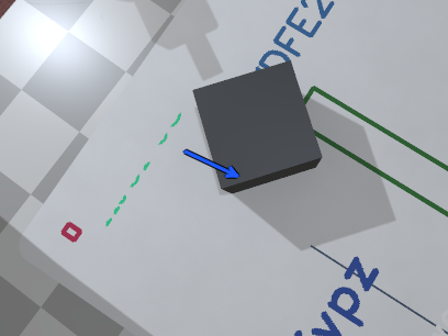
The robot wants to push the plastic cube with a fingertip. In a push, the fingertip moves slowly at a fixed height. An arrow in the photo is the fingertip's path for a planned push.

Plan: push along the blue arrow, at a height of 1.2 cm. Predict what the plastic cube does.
It slides, and turns counterclockwise by about 20° (seen from above).
